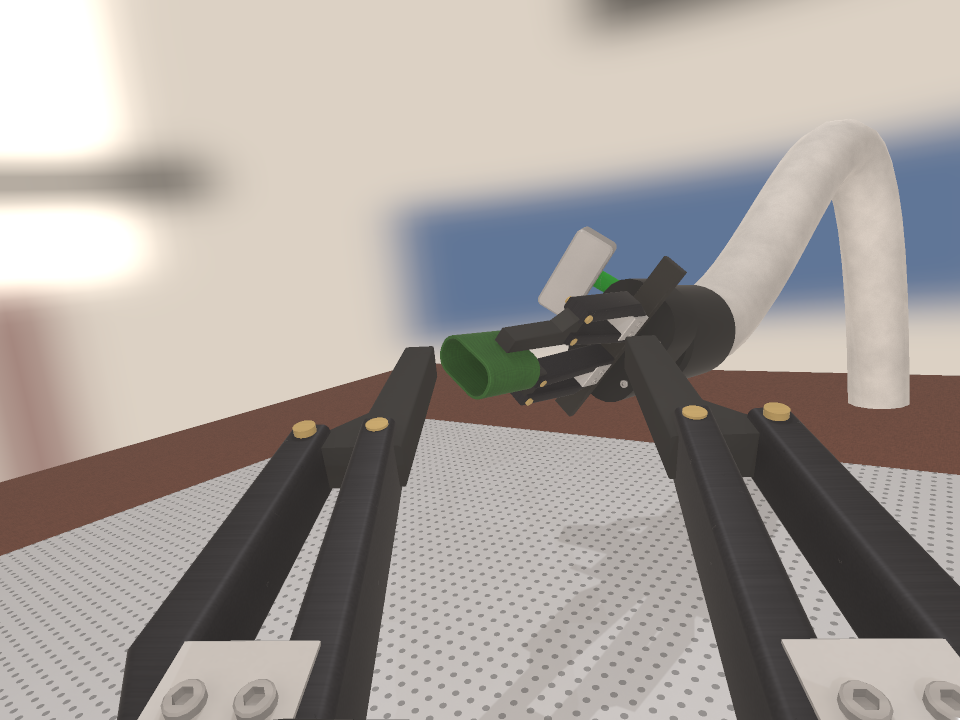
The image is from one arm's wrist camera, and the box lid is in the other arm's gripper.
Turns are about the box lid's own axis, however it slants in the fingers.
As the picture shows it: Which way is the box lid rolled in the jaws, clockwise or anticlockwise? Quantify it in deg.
7.1° anticlockwise

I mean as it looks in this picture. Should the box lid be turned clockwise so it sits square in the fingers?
Yes

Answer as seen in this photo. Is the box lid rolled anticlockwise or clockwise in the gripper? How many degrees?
7.1° anticlockwise
